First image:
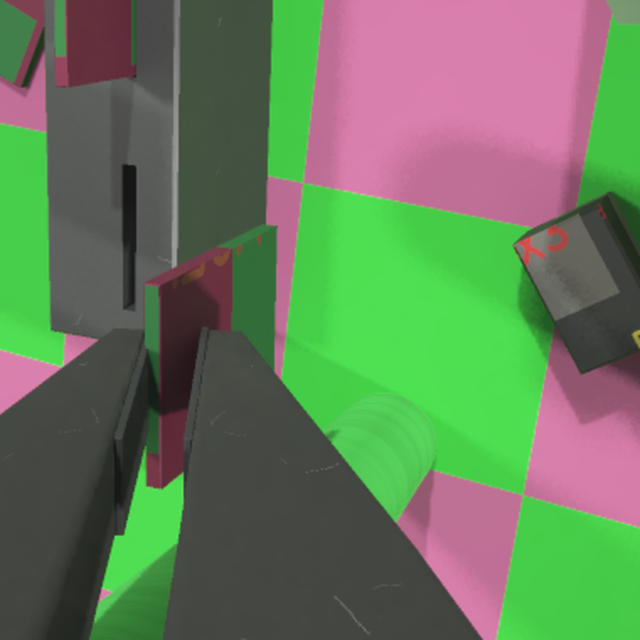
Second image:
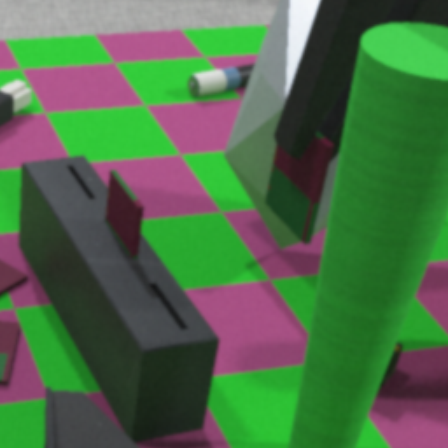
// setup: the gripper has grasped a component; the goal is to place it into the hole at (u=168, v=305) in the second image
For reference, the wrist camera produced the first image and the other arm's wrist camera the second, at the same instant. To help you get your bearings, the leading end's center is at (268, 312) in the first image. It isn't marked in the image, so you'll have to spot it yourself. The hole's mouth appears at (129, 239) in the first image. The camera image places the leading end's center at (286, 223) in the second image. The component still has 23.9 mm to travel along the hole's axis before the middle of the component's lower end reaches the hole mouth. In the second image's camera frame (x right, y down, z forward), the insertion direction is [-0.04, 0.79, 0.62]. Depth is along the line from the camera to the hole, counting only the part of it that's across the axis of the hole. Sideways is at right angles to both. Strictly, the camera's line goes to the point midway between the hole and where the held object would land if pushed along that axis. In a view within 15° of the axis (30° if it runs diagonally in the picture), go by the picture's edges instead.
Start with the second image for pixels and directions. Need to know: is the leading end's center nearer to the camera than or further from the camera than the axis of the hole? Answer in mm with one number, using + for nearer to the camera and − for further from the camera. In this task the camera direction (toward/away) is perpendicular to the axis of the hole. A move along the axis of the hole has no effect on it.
-18.2
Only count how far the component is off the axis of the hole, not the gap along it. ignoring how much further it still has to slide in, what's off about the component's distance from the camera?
it's too far
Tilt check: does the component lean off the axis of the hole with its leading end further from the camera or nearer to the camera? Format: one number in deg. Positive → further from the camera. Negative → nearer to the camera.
0
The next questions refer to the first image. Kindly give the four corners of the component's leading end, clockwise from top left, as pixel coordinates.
(263, 223), (278, 225), (274, 397), (260, 395)
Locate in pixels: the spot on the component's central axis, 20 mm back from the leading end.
(201, 356)
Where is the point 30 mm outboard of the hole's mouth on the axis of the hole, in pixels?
(21, 283)
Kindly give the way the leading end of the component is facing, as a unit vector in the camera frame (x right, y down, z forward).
[0.40, -0.24, 0.88]
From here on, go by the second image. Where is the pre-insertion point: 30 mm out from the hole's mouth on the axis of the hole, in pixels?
(180, 220)
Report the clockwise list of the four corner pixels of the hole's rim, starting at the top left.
(148, 283), (156, 282), (188, 328), (181, 330)
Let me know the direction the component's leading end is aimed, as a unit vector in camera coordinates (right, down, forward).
[-0.04, 0.79, 0.62]
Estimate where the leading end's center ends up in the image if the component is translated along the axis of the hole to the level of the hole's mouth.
(272, 289)
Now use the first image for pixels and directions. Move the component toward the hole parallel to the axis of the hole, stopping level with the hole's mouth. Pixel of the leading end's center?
(332, 270)
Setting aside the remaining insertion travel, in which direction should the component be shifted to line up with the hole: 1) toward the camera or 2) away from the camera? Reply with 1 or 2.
2
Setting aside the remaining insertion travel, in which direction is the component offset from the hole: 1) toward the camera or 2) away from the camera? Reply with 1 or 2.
1
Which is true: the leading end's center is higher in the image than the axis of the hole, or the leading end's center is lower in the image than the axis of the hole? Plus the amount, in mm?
18.9 mm lower
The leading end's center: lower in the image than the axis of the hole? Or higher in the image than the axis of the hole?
Lower
